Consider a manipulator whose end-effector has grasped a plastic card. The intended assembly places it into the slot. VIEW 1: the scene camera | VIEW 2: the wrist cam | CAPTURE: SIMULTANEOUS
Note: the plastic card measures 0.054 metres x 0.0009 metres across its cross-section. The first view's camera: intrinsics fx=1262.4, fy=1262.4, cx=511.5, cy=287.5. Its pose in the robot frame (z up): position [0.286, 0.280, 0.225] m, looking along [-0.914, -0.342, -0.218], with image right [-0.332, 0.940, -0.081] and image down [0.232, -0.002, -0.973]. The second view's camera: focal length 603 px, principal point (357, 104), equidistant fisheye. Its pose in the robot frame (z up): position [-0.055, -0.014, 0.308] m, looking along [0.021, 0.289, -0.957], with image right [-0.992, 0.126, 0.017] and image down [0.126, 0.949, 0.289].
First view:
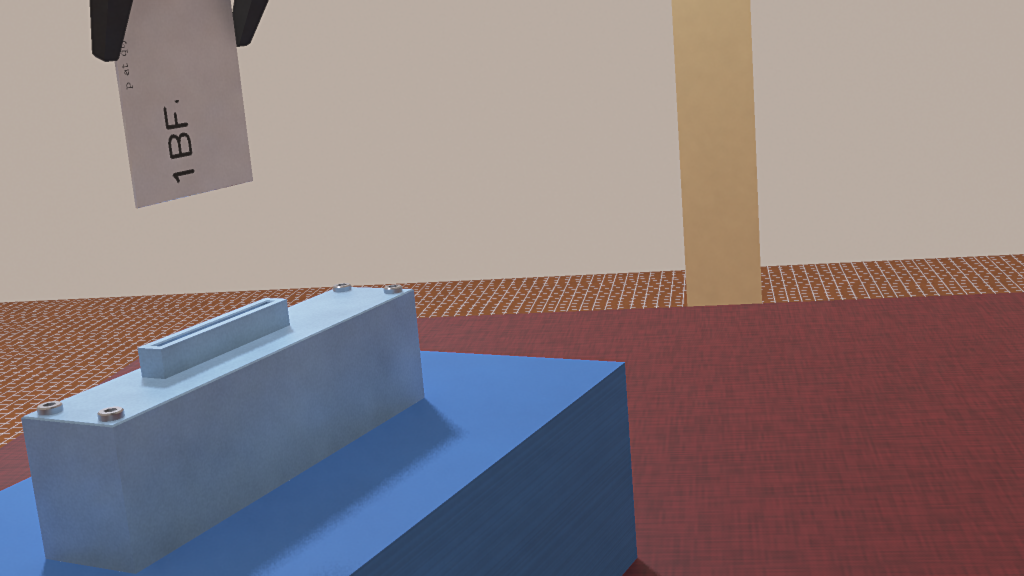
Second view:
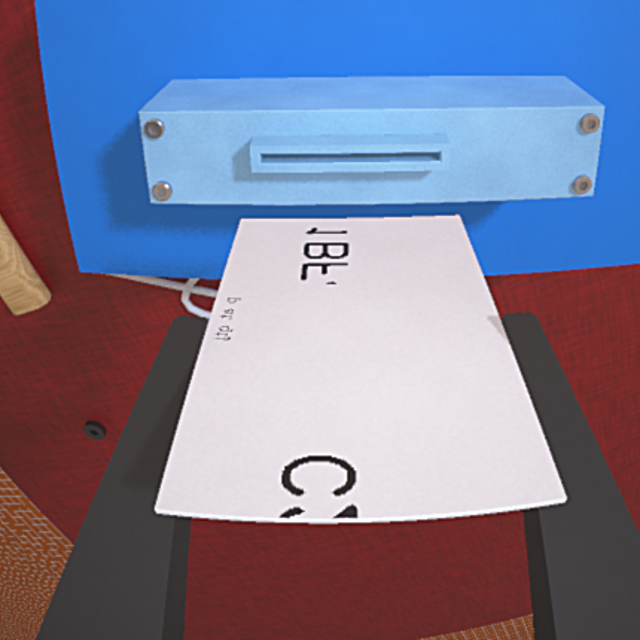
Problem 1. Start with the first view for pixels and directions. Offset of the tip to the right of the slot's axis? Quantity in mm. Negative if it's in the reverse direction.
-0.4
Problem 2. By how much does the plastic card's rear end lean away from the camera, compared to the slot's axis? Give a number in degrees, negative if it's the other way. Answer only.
+1
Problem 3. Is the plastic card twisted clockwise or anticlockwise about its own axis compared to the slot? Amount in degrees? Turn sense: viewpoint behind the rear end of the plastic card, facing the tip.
0°
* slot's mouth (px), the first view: (216, 321)
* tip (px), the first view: (197, 193)
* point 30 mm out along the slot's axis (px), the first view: (204, 228)
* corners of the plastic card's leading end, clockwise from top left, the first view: (139, 207), (248, 181), (250, 181), (141, 207)
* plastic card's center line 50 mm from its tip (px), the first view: (175, 29)
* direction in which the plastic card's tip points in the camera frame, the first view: [0.08, 0.97, 0.21]
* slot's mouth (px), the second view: (350, 158)
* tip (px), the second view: (350, 219)
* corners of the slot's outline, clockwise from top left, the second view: (259, 154), (440, 152), (440, 161), (260, 163)
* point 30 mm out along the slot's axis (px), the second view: (351, 201)
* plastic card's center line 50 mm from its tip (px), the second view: (355, 350)
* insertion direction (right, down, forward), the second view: [-0.02, -0.29, 0.96]
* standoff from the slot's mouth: 41.0 mm
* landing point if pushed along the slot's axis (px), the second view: (349, 157)
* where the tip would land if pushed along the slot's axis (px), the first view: (215, 321)
